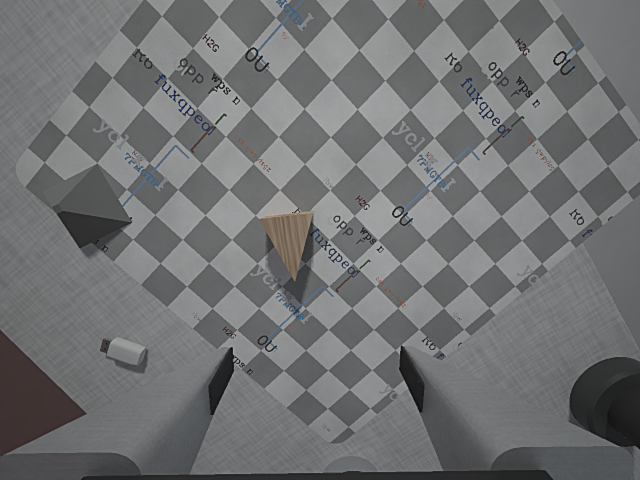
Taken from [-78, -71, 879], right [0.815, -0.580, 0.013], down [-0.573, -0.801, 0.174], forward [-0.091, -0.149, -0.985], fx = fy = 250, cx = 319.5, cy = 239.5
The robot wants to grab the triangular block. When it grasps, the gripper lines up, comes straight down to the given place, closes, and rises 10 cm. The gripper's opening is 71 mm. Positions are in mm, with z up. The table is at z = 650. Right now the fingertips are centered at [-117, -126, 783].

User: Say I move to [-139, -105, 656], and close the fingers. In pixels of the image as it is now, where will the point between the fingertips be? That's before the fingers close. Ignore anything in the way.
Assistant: [284, 265]

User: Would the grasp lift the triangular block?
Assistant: Yes.

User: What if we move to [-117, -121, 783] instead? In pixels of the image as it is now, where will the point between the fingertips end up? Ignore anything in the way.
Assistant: [309, 349]

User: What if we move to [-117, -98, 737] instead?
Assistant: [289, 274]
